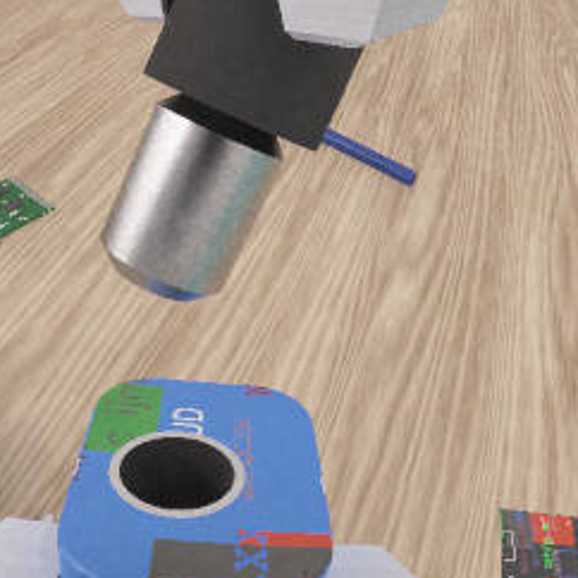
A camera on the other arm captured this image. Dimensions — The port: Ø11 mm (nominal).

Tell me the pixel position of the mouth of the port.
(177, 471)

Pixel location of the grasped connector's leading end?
(154, 277)

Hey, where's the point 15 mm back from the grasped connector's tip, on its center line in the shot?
(235, 98)

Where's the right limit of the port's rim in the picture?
(235, 473)

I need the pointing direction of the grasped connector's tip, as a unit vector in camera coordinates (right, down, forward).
[-0.40, 0.89, 0.23]

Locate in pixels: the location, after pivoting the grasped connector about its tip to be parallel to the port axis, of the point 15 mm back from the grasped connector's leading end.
(163, 82)

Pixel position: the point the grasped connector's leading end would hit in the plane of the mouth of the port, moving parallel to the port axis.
(146, 481)

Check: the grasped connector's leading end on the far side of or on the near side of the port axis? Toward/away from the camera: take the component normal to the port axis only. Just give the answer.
Near side

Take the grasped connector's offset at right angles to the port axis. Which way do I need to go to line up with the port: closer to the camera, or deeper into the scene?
Deeper into the scene.

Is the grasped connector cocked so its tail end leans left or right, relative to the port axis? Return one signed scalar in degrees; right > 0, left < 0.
21

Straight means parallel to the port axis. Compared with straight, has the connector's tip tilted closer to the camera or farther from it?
Closer to the camera.

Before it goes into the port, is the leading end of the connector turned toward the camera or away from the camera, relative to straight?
toward
